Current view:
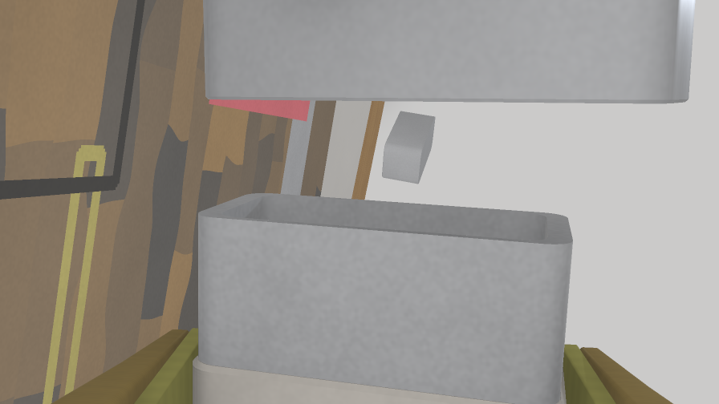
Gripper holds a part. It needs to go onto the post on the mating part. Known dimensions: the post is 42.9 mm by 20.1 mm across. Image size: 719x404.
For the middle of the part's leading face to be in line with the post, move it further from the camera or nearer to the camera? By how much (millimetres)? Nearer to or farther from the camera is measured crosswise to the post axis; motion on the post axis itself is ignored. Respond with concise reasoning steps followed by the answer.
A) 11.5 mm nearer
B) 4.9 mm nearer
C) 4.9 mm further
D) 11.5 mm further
Leading end at (438, 100), post at (388, 214)
Gap along the axis ≈ 14.3 mm
Pushed straight on, it lands at (431, 235)
Its miss has a component of 18.9 px nearer to the camera
Scale that way ≈ 1.65 px/mm
Offset = 18.9 / 1.65 = 11.5 mm
Final answer: D

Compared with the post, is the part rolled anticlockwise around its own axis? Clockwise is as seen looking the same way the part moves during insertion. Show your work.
Across its leading end, its midline runs from (253, 98) to (682, 102)
Matched to the post, that would run from (228, 99) to (679, 102)
So it's rolled about 14° clockwise
Final answer: No

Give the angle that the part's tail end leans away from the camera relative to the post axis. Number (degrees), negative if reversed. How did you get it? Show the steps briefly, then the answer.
If it were straight, the part would be seen about 89° from end-on
It's seen about 90° from end-on
Its tail end leans 90 - 89 = 1° further from the camera, so its leading end points nearer to the camera
Final answer: +1

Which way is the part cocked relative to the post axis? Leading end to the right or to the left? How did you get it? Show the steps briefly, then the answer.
Leading end at (438, 100)
10 mm back along its center line: (440, 1)
If it were straight, that would be at (443, 1)
The difference has a component of 3.0 px to the left
At about 9.91 px/mm, that's 3.0 / 9.91 = 0.3 mm
Its tail end leans asin(0.3 / 10) = 2° that way, so its leading end points to the right
Final answer: Right

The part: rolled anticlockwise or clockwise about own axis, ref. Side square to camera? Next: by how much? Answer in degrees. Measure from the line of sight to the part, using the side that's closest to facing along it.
Clockwise, 22°

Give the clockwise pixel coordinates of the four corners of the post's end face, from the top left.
(189, 215), (253, 191), (567, 214), (574, 246)

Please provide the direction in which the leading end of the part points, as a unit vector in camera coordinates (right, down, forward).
[-0.01, 0.99, 0.14]

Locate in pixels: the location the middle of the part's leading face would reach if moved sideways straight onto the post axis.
(393, 96)
